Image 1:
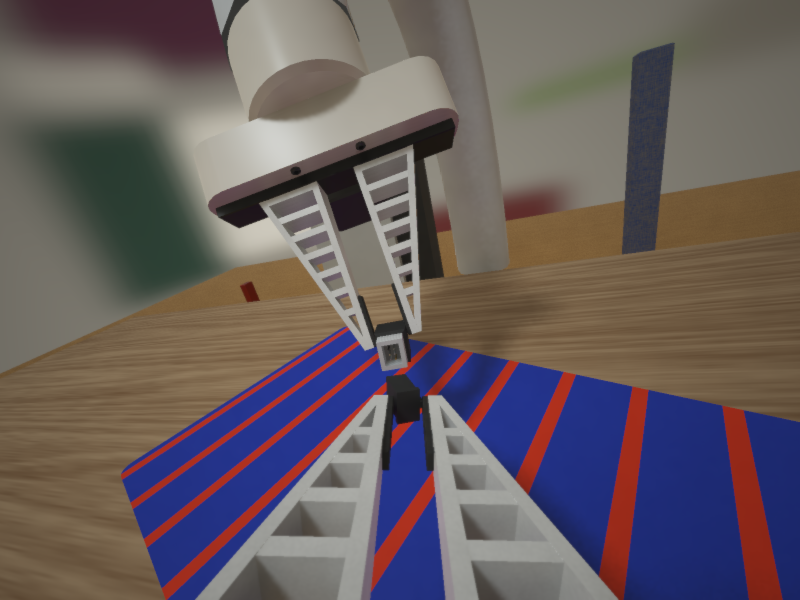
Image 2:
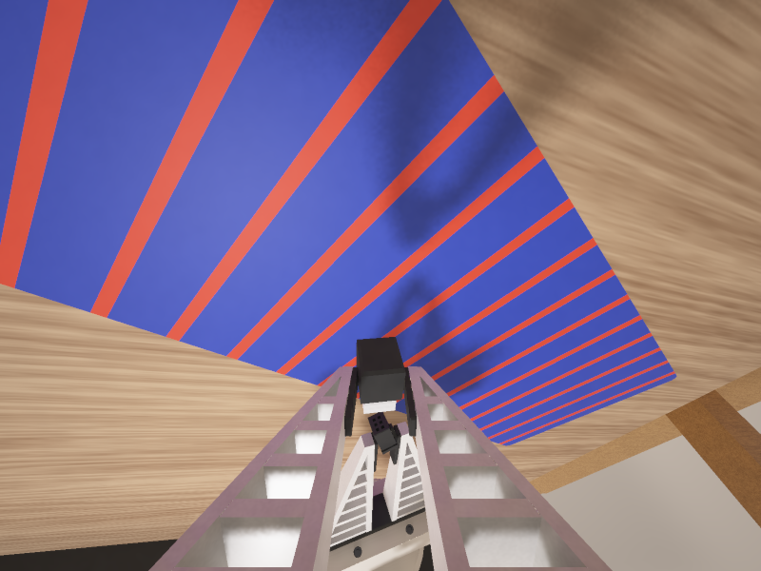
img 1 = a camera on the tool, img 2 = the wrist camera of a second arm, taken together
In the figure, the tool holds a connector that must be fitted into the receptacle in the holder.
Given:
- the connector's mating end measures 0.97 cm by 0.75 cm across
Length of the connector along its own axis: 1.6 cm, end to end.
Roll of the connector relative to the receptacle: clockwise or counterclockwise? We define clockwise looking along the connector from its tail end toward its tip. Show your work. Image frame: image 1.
Across its tip, its midline runs from [386, 388] to [405, 385]
Matched to the receptacle, that would run from [386, 390] to [405, 383]
So it's rolled about 10° clockwise
Answer: clockwise
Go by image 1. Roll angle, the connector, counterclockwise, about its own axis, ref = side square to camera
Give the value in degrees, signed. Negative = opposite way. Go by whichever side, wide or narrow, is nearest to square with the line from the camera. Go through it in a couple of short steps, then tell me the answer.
Across its tip, its midline runs from [386, 388] to [405, 385]
Square to the camera, that would run from [387, 392] to [403, 381]
So it's rolled about 29° clockwise
Answer: -29
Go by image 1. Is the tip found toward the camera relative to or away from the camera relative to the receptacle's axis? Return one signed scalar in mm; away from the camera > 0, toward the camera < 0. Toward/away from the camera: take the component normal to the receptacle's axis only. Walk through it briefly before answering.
Image 1: tip at [395, 386], receptacle at [391, 355]
Image 2: tip at [378, 422], receptacle at [376, 395]
Let g be the gap along the axis, d the offset away from image 1's camera, and s the offset to the right in image 1
s ≈ 2.9 mm
In image 1 it looks 11.6 mm out along the axis: 0.4 g + 0.91 d - 0.02 s = 11.6
In image 2 it looks 11.2 mm out along the axis: 0.59 g - 0.71 d - 0.38 s = 11.2
Solving: g = 23.7 mm, d = 2.4 mm
Answer: 2.4
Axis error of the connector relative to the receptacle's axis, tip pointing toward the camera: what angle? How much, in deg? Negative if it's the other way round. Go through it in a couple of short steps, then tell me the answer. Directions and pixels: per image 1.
Tip at [395, 386]
10 mm back along its center line: [403, 399]
If it were straight, that would be at [394, 401]
The difference has a component of 2.5 px toward the camera
At about 2.58 px/mm, that's 2.5 / 2.58 = 1.0 mm
Its tail end leans asin(1.0 / 10) = 6° that way, so its tip points away from the camera
Answer: -6
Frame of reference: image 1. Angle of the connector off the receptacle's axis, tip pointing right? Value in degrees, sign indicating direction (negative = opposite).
-18
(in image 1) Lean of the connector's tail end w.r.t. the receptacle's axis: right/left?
right
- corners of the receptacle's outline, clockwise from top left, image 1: [381, 346], [398, 343], [402, 363], [385, 366]
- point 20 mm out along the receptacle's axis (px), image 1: [389, 375]
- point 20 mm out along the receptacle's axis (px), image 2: [374, 424]
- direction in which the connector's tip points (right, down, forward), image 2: [-0.26, -0.78, -0.56]
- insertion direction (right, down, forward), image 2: [0.05, -0.83, -0.55]
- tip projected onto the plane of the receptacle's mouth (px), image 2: [380, 388]
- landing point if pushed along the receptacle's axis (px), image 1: [397, 360]
